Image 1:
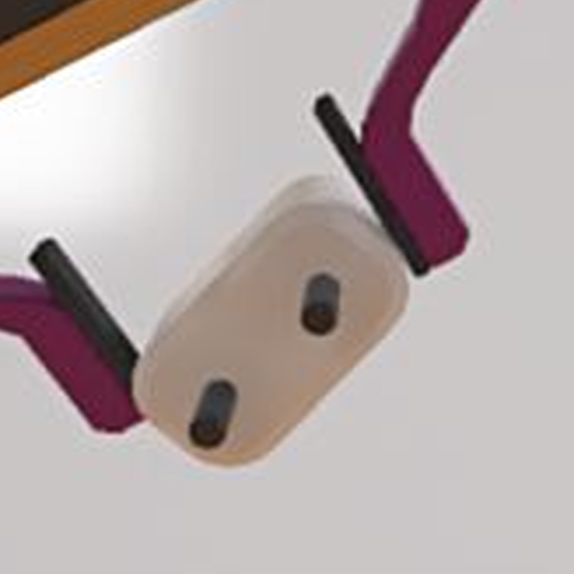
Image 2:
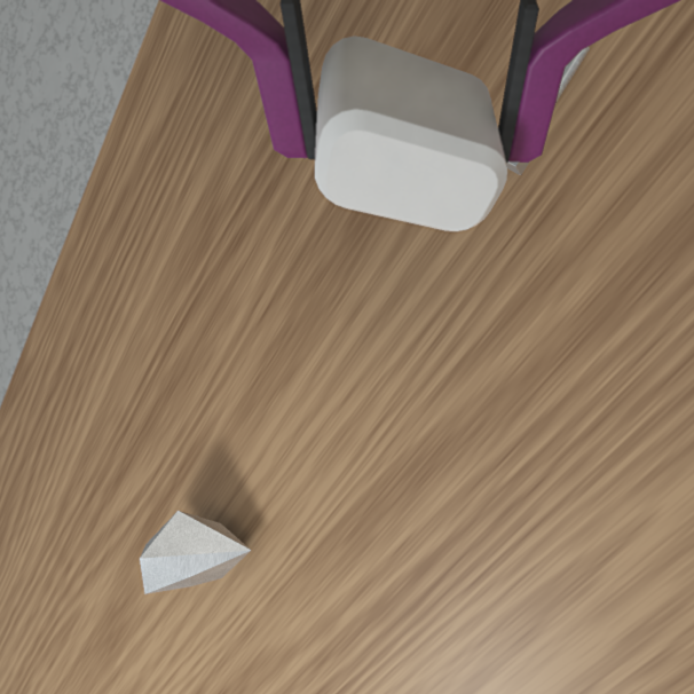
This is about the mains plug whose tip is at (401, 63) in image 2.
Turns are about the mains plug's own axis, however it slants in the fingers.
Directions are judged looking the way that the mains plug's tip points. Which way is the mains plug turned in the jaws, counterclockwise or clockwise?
Clockwise
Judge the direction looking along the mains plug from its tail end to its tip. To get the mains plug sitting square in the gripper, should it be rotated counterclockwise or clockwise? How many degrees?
17 degrees counterclockwise
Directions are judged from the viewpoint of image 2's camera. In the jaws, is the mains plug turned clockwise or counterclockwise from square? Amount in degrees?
17 degrees clockwise
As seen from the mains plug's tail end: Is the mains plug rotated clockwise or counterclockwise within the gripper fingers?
Clockwise
